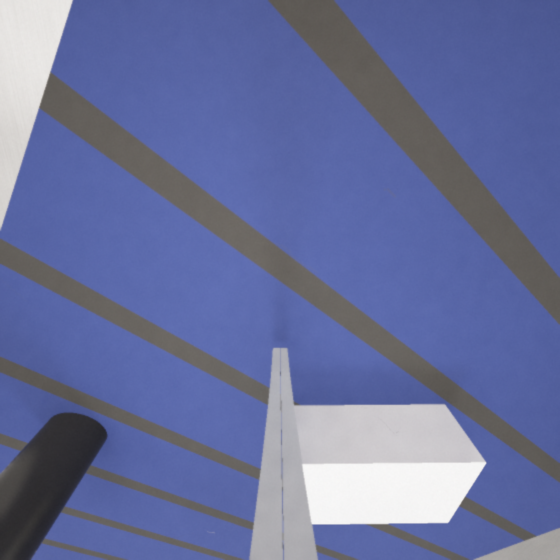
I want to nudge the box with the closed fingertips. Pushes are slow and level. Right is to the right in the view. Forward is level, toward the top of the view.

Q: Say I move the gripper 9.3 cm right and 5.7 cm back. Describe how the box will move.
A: It slides, and turns clockwise by about 20° (seen from above).

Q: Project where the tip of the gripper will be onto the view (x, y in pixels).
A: (456, 437)

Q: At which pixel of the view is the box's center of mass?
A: (366, 463)

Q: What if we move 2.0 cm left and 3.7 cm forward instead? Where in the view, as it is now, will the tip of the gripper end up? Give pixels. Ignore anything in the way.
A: (223, 275)

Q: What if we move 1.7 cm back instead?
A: (280, 384)

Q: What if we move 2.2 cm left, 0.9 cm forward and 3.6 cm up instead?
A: (201, 426)
